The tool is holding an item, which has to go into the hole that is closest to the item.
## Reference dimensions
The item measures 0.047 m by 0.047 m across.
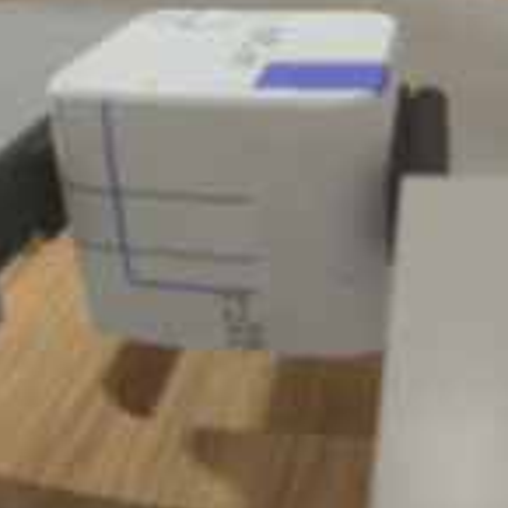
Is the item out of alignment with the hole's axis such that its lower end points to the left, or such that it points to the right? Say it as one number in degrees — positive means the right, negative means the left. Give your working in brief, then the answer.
Lower end at [257, 272]
30 mm back along its center line: [242, 105]
If it were straight, that would be at [242, 105]
The difference has a component of 0.1 px to the right
At about 6.46 px/mm, that's 0.1 / 6.46 = 0.0 mm
Its top leans asin(0.0 / 30) = 0° that way
So: 0
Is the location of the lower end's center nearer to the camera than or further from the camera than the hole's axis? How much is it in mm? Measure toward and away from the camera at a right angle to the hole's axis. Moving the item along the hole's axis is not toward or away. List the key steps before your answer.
Lower end at [257, 272], hole at [274, 335]
Gap along the axis ≈ 14.5 mm
Pushed straight in, it lands at [265, 340]
Its miss has a component of 5.0 px nearer to the camera
Scale that way ≈ 3.23 px/mm
Offset = 5.0 / 3.23 = 1.5 mm
So: 1.5 mm nearer
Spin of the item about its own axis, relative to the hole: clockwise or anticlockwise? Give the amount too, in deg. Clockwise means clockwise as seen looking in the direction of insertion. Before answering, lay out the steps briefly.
Across its lower end, its midline runs from [130, 261] to [394, 276]
Matched to the hole, that would run from [130, 261] to [394, 276]
So it's rolled about 0°
So: 0°
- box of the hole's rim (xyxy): [99, 259, 416, 430]
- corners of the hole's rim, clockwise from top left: [180, 259], [416, 269], [408, 430], [99, 404]
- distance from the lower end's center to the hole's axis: 2.2 mm
